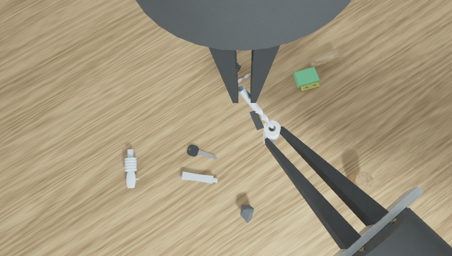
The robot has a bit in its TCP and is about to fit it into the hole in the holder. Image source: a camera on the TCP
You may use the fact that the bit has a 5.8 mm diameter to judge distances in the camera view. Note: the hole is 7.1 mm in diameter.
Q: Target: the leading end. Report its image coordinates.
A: x=271, y=126
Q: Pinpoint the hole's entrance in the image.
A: x=272, y=128
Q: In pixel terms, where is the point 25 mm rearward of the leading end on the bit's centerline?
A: x=262, y=115
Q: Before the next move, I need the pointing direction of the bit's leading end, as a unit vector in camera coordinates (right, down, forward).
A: [0.45, 0.38, 0.81]
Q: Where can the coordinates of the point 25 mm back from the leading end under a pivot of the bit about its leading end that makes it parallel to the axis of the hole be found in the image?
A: x=273, y=116
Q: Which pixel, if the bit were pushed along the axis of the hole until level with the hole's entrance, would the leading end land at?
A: x=270, y=129
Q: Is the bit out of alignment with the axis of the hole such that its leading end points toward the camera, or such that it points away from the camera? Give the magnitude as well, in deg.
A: 0°
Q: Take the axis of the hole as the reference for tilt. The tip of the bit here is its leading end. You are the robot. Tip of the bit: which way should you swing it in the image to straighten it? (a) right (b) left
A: b
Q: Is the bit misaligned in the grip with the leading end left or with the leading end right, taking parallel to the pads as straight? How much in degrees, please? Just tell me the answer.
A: 23° right
